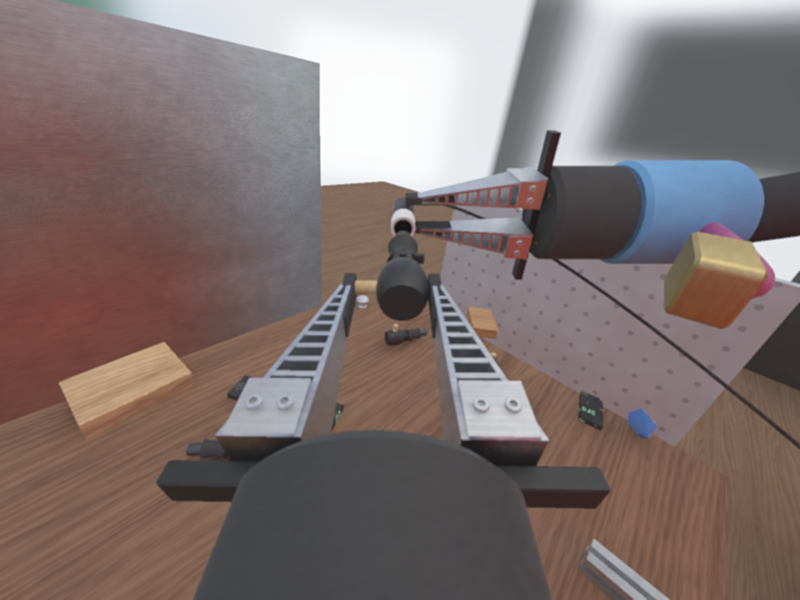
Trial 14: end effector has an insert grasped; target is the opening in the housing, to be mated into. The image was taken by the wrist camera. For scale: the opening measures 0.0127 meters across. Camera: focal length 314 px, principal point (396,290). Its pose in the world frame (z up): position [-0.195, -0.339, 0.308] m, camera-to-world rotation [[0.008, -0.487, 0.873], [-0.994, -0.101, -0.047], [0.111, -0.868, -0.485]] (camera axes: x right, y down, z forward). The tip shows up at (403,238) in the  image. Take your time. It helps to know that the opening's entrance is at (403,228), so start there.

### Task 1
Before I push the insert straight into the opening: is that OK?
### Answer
Yes. It's lined up and straight, so guide it straight in.

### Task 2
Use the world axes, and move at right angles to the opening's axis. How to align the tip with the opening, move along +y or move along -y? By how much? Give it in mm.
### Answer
0 mm

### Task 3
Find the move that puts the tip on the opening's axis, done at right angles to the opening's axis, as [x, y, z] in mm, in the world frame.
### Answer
[0.0, 0.0, 0.0]

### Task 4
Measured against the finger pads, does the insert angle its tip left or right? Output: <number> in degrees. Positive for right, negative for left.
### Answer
0

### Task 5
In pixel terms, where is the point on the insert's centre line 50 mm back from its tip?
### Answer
(402,282)

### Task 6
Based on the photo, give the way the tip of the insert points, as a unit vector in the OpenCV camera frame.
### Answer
[0.02, -0.57, 0.82]

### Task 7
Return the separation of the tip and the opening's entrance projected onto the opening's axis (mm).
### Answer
15 mm

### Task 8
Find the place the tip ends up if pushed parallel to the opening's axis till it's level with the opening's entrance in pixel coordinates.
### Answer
(403,228)
